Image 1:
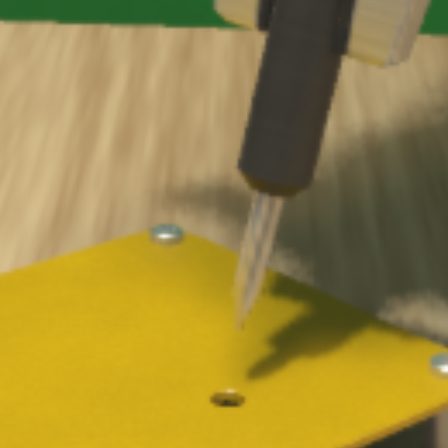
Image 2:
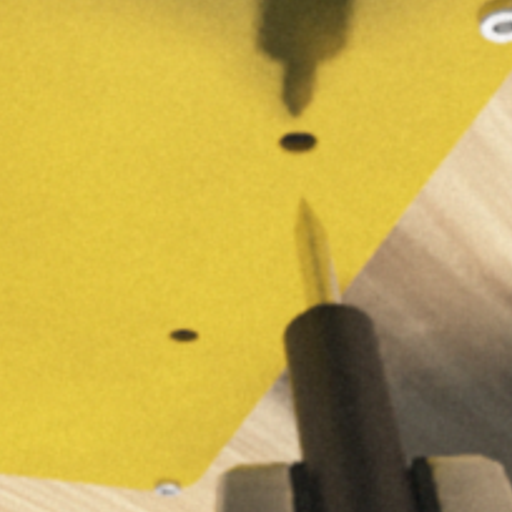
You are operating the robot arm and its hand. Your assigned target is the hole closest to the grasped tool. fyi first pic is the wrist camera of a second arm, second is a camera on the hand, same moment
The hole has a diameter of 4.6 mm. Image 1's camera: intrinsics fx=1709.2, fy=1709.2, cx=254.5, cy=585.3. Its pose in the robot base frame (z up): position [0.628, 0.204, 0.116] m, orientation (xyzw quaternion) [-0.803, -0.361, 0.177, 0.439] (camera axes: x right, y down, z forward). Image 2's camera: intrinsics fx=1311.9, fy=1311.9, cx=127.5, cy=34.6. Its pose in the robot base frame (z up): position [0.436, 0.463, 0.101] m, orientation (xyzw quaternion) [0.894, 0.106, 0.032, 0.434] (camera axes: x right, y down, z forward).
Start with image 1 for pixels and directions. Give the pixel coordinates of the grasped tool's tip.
(237, 332)

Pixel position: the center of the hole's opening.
(227, 397)

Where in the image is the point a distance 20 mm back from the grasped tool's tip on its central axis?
(273, 178)

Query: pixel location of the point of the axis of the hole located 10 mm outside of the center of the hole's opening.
(229, 327)

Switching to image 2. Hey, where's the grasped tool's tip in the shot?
(302, 197)

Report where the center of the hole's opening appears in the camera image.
(297, 143)

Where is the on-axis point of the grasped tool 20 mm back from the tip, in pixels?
(328, 333)

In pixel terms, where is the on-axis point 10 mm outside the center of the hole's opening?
(301, 215)

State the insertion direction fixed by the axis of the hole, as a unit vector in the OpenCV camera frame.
[0.03, -0.78, 0.62]

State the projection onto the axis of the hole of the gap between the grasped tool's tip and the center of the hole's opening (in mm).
8.7 mm

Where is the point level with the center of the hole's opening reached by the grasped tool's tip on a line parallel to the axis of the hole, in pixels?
(299, 135)

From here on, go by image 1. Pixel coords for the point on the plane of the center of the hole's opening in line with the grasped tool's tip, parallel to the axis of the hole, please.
(235, 392)

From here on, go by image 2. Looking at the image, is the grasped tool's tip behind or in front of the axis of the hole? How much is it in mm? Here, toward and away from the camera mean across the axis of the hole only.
In front, 1.8 mm

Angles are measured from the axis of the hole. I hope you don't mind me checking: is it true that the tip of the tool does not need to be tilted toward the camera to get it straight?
No

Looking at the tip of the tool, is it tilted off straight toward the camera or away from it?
Away

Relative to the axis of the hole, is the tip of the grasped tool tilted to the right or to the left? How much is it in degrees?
Left, 5 degrees

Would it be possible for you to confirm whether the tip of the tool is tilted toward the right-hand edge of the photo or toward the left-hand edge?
It is tilted toward the left-hand edge.

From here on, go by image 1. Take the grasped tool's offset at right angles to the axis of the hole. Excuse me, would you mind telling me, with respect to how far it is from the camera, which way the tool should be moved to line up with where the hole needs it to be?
Nearer the camera

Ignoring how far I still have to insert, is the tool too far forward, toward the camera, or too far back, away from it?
It's too far back.
